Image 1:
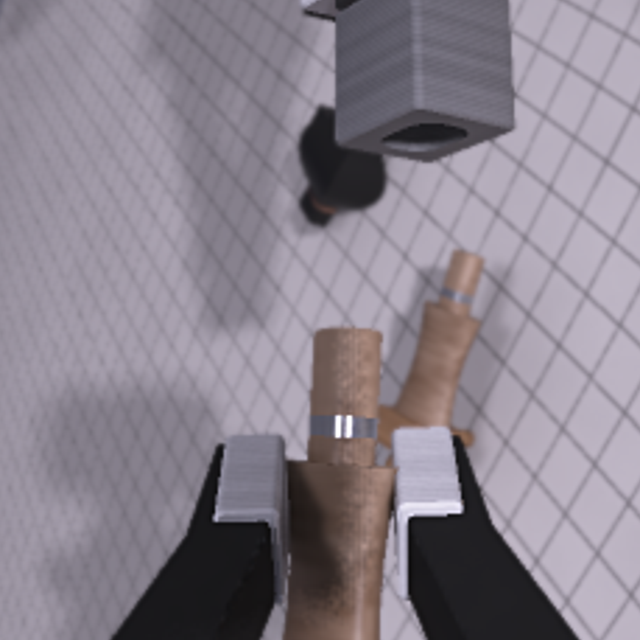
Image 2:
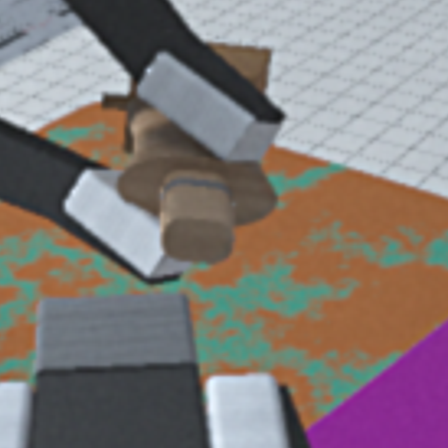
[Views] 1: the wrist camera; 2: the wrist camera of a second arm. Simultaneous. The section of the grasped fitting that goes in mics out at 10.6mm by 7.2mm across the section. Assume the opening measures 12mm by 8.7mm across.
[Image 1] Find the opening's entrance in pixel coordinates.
(424, 137)

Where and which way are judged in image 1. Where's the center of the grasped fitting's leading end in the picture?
(348, 330)

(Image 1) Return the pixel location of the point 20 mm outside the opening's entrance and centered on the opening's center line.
(426, 292)

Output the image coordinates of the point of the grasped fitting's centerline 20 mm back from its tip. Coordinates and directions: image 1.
(339, 484)

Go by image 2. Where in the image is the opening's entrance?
(115, 348)

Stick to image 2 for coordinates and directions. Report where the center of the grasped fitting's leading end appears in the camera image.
(197, 241)

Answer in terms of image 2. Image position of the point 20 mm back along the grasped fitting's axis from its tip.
(197, 185)

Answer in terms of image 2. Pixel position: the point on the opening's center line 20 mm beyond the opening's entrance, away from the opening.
(111, 279)

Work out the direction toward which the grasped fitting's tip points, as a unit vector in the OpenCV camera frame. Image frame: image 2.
[-0.08, 0.53, -0.85]

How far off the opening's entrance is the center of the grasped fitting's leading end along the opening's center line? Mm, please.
24 mm

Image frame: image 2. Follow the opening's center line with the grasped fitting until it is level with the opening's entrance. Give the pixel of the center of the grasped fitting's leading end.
(211, 318)

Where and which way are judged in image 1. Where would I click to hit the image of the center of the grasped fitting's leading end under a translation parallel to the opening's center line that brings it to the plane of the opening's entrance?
(347, 156)

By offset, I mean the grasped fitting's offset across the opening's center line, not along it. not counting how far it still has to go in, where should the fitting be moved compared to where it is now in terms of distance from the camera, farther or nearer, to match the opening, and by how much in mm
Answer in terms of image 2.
farther, 3 mm

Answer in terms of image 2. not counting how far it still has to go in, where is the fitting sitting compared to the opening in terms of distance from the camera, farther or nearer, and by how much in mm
nearer, 3 mm

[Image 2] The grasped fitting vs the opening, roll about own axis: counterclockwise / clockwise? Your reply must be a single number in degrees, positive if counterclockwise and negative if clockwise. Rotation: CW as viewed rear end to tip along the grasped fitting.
8

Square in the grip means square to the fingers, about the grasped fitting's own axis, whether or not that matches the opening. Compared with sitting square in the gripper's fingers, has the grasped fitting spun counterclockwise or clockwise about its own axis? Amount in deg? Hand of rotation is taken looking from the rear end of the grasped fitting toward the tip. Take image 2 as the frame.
26° clockwise

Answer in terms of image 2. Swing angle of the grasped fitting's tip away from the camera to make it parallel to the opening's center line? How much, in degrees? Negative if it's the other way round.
0

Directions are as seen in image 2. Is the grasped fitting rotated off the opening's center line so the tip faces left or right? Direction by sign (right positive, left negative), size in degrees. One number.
-4

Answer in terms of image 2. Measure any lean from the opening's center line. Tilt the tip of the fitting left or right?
Right

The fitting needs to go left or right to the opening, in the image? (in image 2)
Left

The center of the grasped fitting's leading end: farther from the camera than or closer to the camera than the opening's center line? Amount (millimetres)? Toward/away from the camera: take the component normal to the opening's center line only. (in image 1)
8 mm farther

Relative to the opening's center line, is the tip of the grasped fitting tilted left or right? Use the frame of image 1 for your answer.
Right

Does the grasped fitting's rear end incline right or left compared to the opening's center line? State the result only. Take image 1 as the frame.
Left
